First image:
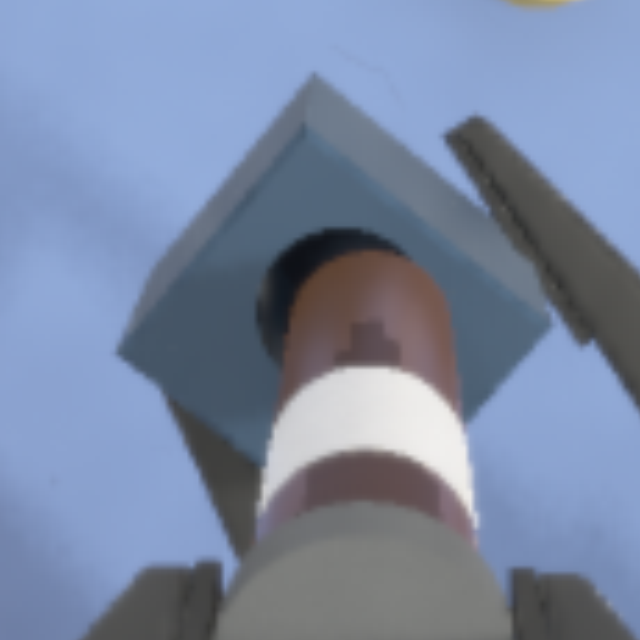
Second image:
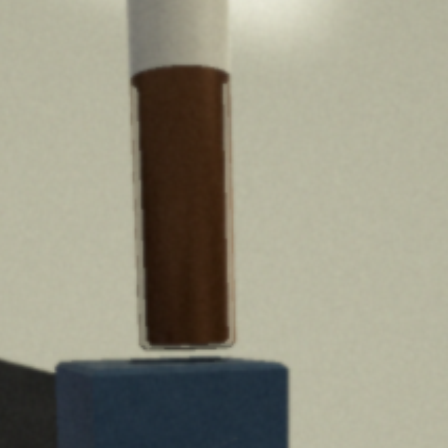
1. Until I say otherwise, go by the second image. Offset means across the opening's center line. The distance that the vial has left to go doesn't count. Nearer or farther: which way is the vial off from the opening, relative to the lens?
Nearer

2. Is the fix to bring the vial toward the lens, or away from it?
Away from the lens, 3 mm.

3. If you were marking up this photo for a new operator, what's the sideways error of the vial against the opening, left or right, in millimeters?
Right, 2 mm

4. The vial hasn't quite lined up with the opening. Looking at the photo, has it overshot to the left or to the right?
It has overshot to the right.

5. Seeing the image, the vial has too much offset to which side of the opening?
The right
